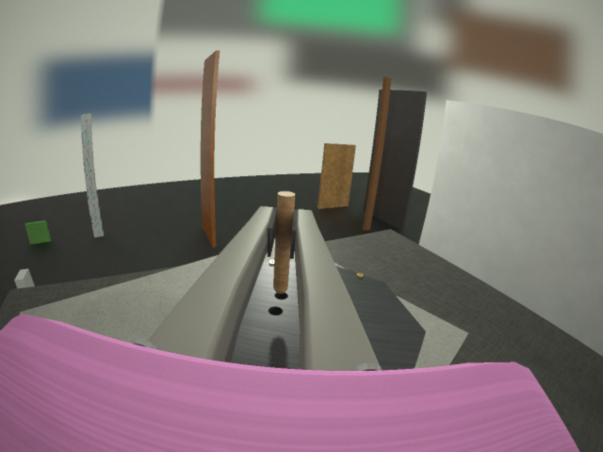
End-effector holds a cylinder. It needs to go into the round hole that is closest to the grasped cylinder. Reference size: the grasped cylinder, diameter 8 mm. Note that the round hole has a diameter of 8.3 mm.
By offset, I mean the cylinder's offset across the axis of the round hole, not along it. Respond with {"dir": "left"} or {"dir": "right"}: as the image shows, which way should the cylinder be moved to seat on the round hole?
{"dir": "left"}
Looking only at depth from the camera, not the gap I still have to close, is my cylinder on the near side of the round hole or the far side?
It's on the far side.
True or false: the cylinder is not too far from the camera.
False
